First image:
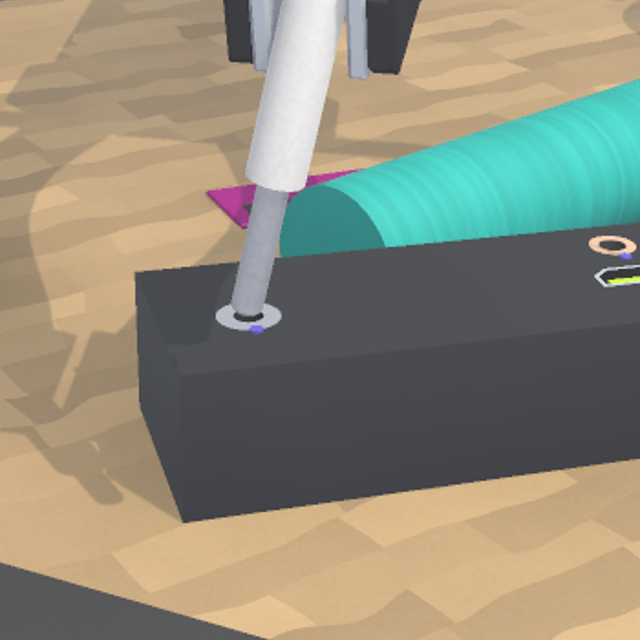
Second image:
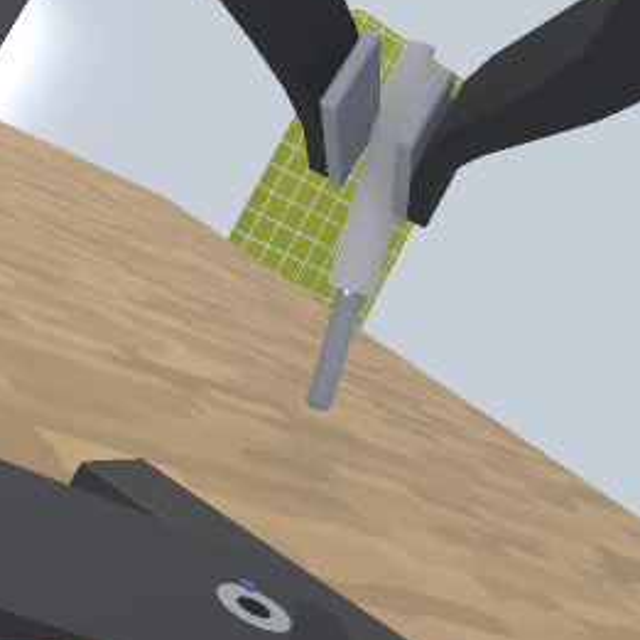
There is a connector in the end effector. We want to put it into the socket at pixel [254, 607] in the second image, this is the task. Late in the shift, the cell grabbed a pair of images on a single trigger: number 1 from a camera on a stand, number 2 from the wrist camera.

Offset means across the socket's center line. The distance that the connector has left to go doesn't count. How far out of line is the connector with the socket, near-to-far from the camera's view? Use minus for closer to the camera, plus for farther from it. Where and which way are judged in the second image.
+34.2 mm

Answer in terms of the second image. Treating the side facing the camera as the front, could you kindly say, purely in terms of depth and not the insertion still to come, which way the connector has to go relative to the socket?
Toward the front

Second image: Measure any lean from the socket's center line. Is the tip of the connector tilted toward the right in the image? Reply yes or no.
yes

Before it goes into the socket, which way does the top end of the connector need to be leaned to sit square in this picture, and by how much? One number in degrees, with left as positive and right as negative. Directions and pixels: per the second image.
-12°
